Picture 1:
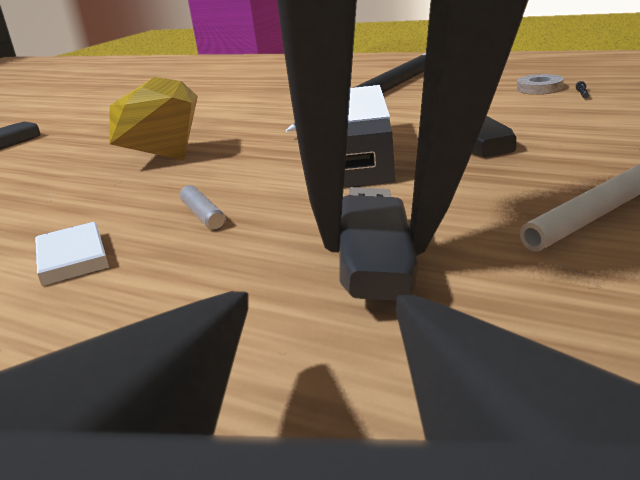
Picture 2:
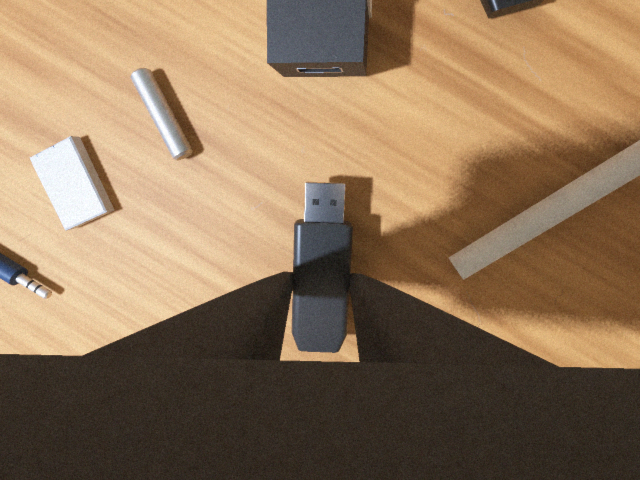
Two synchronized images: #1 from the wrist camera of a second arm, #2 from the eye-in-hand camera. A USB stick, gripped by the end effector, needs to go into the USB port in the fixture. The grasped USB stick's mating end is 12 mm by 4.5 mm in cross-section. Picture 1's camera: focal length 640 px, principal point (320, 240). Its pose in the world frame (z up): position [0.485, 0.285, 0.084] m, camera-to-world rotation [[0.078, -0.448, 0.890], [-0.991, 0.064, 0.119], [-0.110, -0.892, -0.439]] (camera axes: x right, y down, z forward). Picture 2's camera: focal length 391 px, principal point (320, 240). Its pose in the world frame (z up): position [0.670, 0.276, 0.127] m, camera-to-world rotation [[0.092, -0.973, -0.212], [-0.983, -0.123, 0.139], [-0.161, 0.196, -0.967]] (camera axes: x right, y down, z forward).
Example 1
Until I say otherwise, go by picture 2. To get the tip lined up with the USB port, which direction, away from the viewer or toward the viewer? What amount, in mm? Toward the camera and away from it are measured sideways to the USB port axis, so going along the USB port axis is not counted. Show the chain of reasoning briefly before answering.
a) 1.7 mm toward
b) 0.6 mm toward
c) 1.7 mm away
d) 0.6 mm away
Picture 2: tip at (325, 182), USB port at (319, 70)
Picture 1: tip at (369, 194), USB port at (356, 161)
Let g be the gap along the axis, d the offset away from picture 2's camera, and s the offset to the right in picture 2
s ≈ 2.5 mm
In picture 2 it looks 31.0 mm out along the axis: 0.98 g + 0.2 d = 31.0
In picture 1 it looks 10.4 mm out along the axis: 0.33 g + 0.93 d + 0.18 s = 10.4
Solving: g = 31.7 mm, d = -0.6 mm
=> d

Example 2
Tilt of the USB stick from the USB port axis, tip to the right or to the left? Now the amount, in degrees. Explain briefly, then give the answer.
Tip at (325, 182)
50 mm back along its center line: (319, 336)
If it were straight, that would be at (321, 336)
The difference has a component of 2.2 px to the left
At about 3.06 px/mm, that's 2.2 / 3.06 = 0.7 mm
Its tail end leans asin(0.7 / 50) = 1° that way, so its tip points to the right
=> Right, 1 degree

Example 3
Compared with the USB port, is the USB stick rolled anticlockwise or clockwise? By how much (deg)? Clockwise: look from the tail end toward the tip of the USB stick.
Clockwise, 9 degrees
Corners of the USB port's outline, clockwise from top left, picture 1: (337, 156), (373, 152), (374, 165), (339, 169)
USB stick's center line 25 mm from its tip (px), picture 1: (373, 230)
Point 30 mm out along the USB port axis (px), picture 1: (360, 194)
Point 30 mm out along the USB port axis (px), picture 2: (317, 176)
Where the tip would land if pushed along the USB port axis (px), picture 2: (328, 69)
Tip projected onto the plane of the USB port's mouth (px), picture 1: (363, 159)

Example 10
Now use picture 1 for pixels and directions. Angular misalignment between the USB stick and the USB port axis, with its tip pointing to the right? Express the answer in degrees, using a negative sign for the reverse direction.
1

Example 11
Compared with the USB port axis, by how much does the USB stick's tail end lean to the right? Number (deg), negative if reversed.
-1
